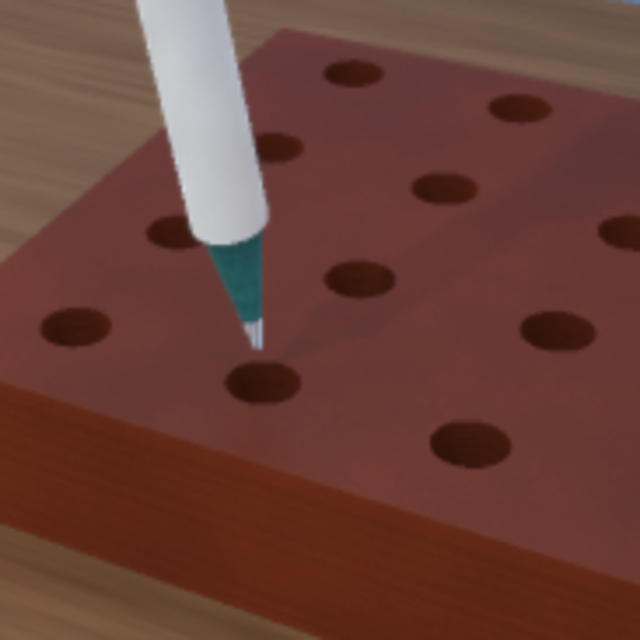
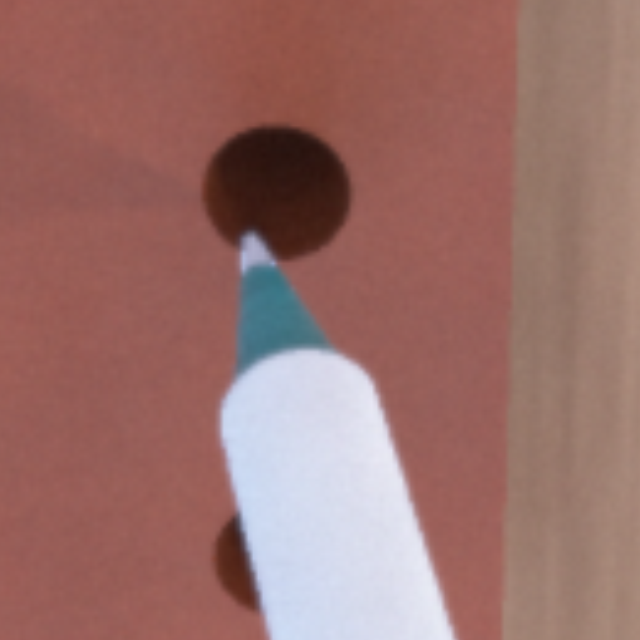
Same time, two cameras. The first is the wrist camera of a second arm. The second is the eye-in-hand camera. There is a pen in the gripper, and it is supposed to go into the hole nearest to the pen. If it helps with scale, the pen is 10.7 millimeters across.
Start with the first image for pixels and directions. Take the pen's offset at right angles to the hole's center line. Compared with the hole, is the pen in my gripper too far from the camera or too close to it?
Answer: It's too far from the camera.

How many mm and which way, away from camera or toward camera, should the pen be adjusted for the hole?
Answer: 2.4 mm toward the camera.

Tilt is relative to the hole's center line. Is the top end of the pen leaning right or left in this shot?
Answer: Left.

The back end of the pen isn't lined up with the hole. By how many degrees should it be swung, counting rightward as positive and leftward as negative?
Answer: +10°

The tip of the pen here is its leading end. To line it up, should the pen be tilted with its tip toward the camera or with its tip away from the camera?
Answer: Tilt it 7° with its tip toward the camera.

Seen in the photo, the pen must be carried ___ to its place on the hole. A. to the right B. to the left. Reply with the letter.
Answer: A

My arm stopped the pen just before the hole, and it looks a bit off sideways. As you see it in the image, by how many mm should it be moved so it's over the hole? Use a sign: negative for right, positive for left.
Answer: -0.7 mm

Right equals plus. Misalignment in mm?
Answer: -0.7 mm
